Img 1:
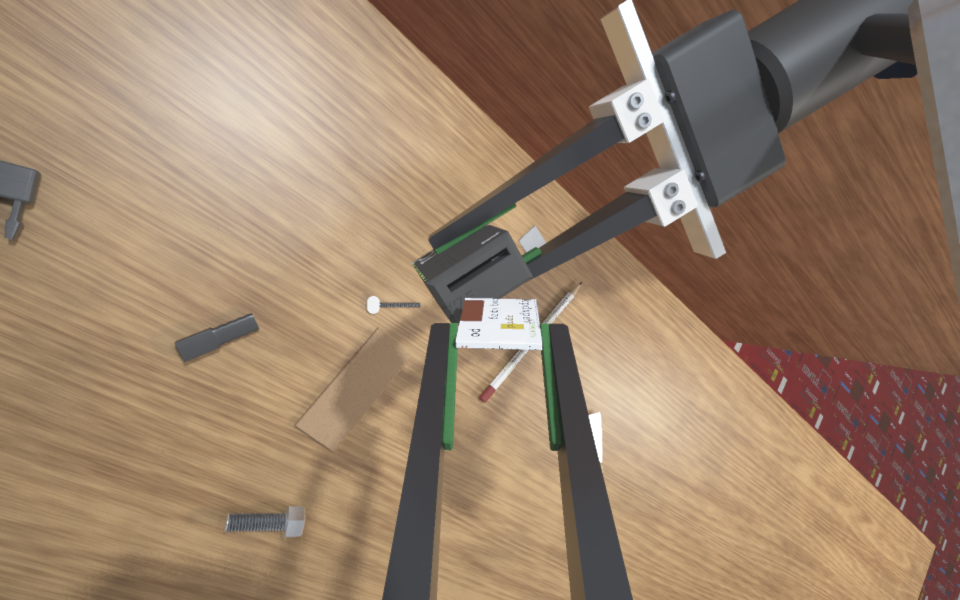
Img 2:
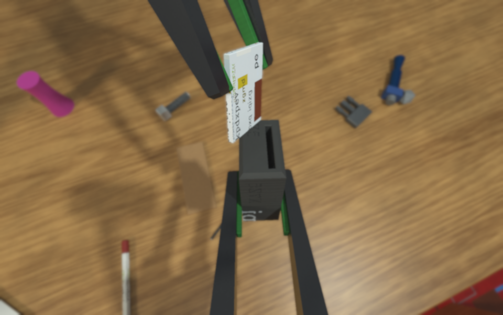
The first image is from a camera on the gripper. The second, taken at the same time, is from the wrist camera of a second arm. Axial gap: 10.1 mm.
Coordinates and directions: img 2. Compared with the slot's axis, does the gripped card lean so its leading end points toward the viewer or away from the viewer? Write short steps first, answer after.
If it were straight, the gripped card would be seen about 43° from end-on
It's seen about 63° from end-on
Its back end leans 63 - 43 = 20° away from the viewer, so its leading end points toward the viewer
Final answer: Toward
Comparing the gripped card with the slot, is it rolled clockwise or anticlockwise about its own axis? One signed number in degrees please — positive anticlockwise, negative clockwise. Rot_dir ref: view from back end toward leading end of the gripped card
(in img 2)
-30
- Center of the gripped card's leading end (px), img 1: [500, 301]
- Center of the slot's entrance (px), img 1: [478, 270]
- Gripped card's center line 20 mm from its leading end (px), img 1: [499, 327]
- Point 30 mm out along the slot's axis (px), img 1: [504, 288]
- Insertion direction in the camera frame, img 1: [-0.25, -0.25, 0.94]
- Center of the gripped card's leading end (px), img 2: [246, 130]
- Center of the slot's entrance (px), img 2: [269, 145]
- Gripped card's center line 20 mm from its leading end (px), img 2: [245, 82]
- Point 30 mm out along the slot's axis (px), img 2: [273, 91]
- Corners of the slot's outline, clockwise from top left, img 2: [265, 125], [271, 125], [275, 168], [268, 168]
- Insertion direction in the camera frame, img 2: [0.01, 0.59, 0.81]
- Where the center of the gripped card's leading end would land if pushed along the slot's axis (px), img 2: [246, 145]
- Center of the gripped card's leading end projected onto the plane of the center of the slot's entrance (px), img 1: [492, 294]
